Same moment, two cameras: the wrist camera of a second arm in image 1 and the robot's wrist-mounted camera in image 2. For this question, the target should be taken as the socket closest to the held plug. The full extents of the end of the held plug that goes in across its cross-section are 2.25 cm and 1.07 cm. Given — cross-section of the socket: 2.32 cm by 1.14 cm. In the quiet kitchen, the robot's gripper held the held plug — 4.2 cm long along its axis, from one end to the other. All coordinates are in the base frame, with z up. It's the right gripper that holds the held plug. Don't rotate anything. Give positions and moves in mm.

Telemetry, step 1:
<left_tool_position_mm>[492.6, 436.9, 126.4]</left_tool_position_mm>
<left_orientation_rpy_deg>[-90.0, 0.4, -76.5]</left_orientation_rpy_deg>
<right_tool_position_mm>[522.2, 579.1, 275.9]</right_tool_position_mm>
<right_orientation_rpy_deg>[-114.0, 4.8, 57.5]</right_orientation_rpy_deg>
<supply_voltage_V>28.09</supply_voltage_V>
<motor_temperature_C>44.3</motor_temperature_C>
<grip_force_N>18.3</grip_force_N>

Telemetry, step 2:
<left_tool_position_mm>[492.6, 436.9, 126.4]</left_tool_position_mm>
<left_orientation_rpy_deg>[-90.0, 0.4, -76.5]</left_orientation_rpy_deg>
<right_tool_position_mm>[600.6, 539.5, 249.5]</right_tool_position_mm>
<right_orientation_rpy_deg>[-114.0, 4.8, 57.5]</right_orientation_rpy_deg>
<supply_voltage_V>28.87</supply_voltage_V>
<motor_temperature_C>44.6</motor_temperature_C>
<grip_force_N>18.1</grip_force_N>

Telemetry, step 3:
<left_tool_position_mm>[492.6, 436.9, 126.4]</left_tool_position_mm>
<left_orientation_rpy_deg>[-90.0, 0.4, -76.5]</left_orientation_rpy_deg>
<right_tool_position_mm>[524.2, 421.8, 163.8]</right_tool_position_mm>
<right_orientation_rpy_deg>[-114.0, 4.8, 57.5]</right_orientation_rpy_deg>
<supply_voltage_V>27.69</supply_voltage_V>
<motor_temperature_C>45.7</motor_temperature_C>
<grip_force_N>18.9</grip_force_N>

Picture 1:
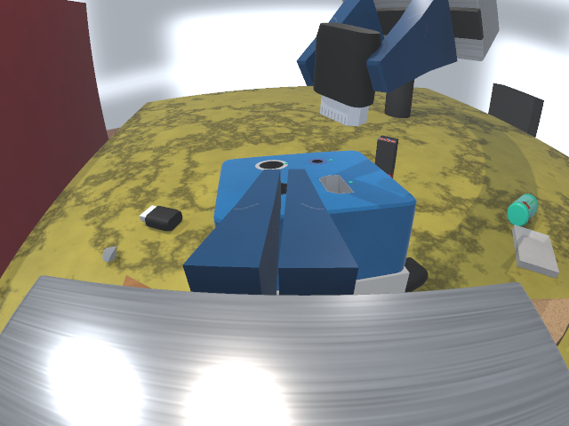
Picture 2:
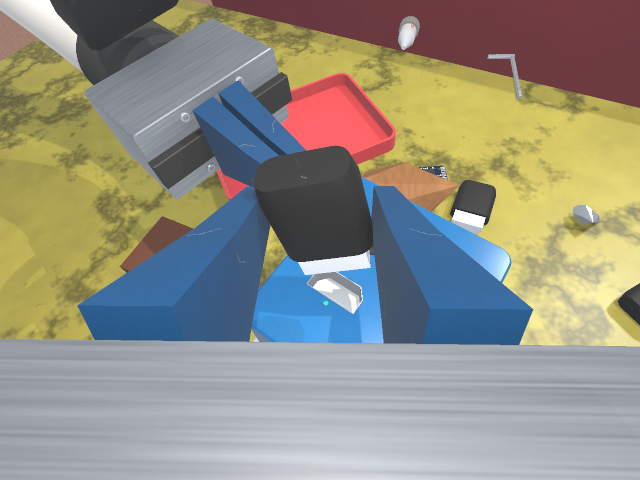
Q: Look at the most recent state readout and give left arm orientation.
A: [-90.0, 0.4, -76.5]
